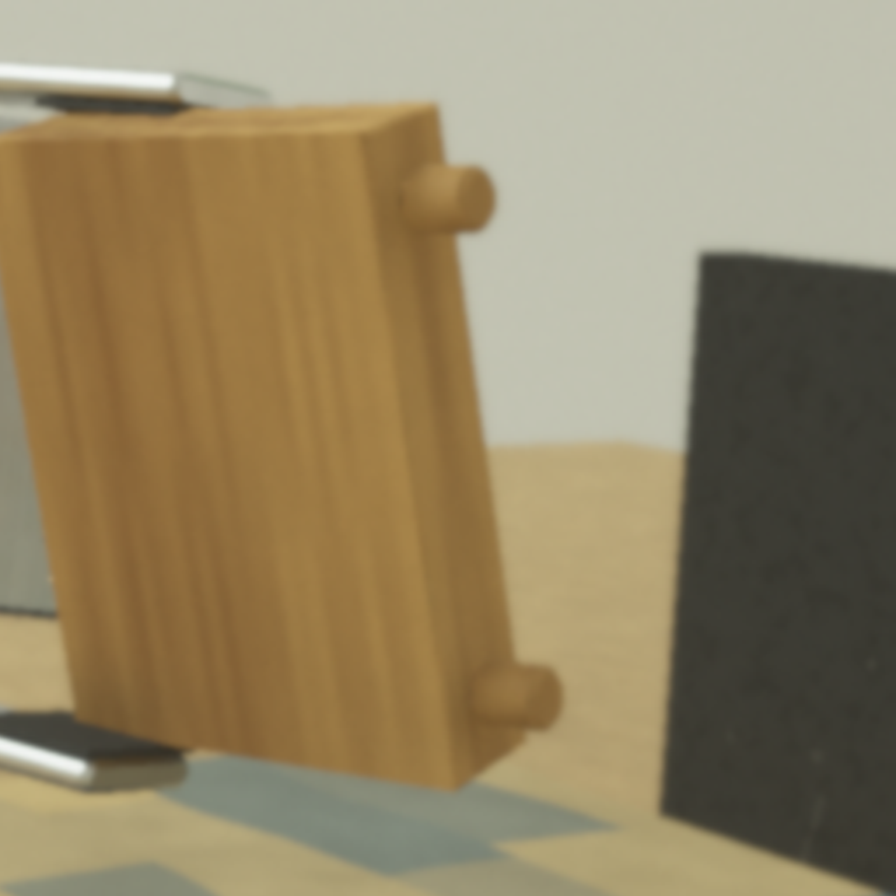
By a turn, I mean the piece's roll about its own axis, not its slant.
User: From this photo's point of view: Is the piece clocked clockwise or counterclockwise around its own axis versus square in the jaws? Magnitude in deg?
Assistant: counterclockwise, 19.9°
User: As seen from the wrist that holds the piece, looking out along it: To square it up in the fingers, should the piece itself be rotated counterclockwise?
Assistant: yes
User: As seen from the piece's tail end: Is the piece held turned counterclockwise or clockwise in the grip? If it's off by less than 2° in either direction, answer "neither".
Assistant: clockwise
